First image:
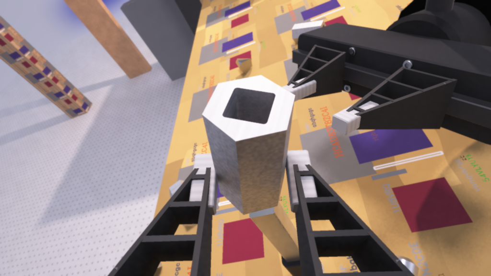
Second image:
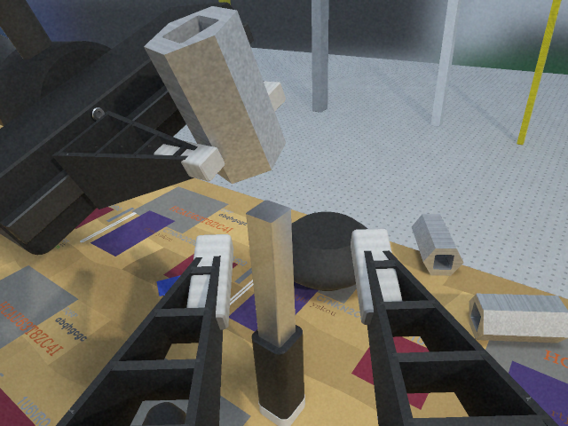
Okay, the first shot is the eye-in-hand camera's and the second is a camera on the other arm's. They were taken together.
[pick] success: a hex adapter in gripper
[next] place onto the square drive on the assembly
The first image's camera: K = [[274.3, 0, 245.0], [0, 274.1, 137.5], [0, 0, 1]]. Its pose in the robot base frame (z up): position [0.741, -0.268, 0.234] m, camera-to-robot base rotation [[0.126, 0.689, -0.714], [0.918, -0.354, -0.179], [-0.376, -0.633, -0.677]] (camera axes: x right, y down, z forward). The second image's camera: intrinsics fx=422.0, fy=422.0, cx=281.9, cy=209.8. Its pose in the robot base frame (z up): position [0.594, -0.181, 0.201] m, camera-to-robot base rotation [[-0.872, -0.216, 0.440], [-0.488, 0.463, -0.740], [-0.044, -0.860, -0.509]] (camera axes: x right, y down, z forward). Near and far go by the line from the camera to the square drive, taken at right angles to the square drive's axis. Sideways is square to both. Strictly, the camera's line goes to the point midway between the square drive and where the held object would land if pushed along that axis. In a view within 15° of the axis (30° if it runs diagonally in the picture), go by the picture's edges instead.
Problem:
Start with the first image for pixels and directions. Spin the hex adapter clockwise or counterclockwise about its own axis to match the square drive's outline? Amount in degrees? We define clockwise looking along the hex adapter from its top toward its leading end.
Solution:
Counterclockwise, 17°
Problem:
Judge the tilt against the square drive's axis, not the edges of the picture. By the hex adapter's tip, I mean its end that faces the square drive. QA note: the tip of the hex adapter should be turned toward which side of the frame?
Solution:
Right
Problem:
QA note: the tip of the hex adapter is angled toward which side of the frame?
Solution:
Left
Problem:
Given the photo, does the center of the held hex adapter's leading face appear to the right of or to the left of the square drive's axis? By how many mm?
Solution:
Right, 2 mm
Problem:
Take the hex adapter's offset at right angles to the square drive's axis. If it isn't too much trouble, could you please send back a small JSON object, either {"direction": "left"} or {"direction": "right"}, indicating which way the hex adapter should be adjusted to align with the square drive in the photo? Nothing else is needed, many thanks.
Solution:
{"direction": "left"}
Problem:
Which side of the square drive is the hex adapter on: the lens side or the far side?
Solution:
the lens side
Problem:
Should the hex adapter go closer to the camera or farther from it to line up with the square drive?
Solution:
Farther
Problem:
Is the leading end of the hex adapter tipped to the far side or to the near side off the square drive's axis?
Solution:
Far side
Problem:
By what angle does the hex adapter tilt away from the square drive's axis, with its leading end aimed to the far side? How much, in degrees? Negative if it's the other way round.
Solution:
13
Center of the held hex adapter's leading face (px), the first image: (252, 184)
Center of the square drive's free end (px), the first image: (261, 203)
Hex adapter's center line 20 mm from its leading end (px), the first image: (251, 157)
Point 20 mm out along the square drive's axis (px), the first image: (246, 182)
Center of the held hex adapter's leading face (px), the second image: (248, 156)
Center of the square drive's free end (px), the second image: (268, 210)
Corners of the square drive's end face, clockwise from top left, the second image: (244, 213), (265, 199), (291, 208), (271, 223)
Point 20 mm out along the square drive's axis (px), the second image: (265, 162)
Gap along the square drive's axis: 23 mm
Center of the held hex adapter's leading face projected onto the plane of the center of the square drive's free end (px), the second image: (253, 212)
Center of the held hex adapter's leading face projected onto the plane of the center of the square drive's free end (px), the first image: (269, 209)
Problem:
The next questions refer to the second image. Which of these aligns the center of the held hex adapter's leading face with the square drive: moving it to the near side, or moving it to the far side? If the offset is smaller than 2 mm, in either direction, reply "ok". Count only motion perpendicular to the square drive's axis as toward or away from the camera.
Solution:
ok
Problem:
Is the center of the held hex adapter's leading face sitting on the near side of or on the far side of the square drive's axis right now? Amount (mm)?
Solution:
0 mm
